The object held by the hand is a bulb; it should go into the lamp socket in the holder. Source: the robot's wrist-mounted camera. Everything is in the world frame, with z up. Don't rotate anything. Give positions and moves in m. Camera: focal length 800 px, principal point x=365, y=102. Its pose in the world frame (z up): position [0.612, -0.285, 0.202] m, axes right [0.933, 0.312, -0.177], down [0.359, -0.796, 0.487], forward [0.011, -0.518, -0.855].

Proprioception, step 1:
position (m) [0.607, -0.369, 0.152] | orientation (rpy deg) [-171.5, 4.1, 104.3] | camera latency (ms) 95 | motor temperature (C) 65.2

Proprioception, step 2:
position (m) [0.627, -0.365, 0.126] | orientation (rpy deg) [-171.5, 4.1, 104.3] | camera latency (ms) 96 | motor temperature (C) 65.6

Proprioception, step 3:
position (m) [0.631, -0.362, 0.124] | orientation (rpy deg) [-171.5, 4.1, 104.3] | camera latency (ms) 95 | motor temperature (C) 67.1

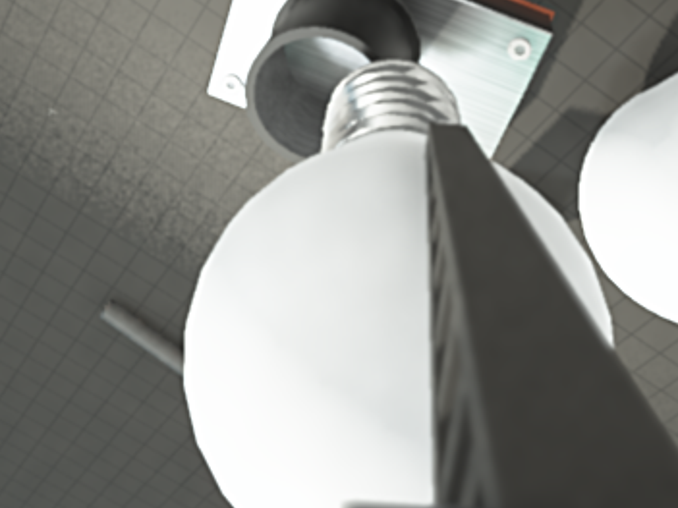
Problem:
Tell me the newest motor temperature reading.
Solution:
67.1 C

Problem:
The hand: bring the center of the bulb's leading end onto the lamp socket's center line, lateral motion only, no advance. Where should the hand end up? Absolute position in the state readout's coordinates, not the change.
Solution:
[0.617, -0.367, 0.124]
